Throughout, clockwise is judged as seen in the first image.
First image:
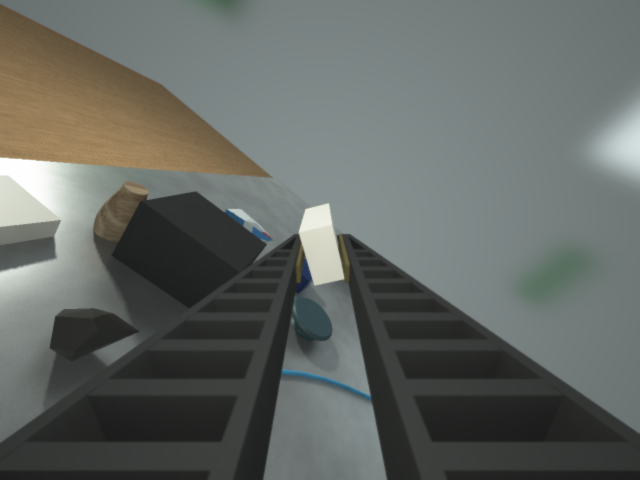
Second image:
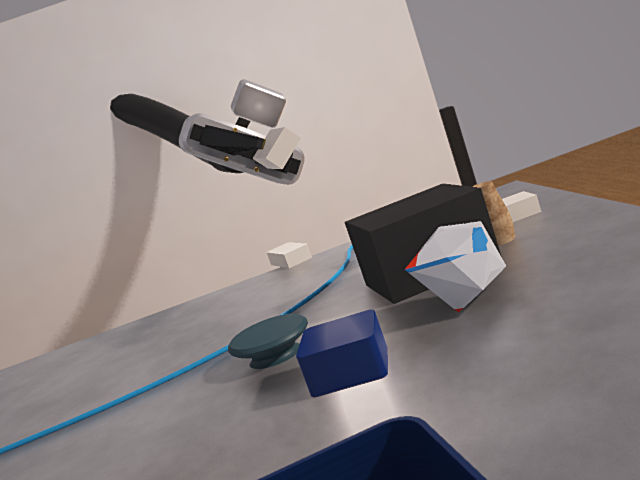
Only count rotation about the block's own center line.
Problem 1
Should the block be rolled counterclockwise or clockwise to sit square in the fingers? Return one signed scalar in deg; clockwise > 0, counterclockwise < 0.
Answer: 14.0
